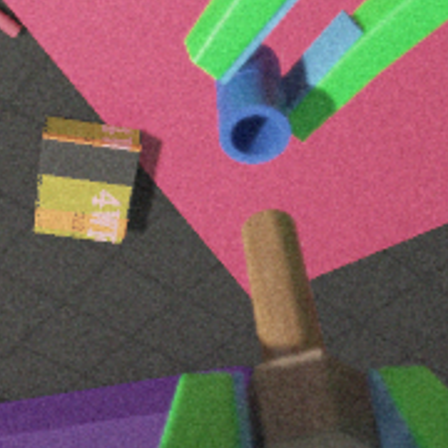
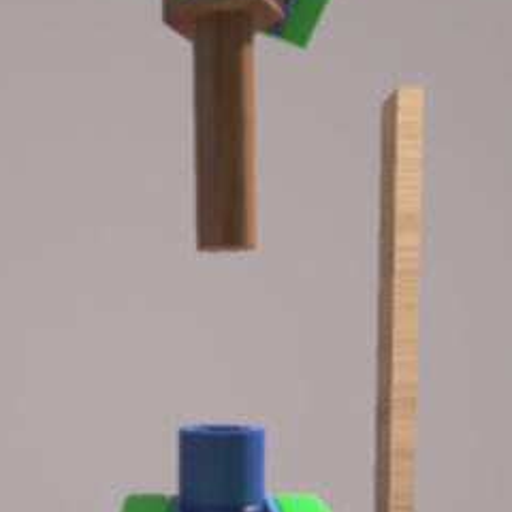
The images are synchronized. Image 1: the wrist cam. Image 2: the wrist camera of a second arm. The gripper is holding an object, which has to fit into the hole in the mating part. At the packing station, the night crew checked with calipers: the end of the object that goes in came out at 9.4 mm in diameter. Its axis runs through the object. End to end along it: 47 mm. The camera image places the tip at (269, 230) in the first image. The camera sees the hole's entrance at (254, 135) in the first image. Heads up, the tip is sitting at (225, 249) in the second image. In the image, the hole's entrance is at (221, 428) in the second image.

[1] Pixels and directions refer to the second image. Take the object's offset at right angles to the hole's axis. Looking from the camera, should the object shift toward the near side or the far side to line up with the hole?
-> Far side
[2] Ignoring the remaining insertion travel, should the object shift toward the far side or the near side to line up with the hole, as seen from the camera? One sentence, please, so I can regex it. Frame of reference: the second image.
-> It should shift toward the far side.
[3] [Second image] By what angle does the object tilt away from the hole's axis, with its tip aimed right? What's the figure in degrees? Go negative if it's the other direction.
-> 1
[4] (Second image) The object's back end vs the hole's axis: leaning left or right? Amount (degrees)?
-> left, 1 degree
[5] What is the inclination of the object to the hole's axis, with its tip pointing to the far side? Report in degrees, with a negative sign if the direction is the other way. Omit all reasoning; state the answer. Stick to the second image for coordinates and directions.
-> 3
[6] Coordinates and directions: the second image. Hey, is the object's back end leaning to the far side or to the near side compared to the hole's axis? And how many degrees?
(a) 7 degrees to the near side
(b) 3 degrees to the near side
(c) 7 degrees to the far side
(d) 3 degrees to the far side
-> b
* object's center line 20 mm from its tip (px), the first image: (286, 316)
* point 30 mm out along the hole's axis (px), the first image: (266, 242)
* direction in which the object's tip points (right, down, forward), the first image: [-0.05, -0.70, 0.72]
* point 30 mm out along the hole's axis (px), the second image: (222, 240)
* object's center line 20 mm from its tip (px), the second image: (224, 117)
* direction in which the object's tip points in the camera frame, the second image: [0.03, 0.99, 0.11]
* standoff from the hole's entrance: 28 mm
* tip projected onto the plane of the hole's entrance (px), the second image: (224, 428)
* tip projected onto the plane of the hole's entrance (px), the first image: (257, 130)
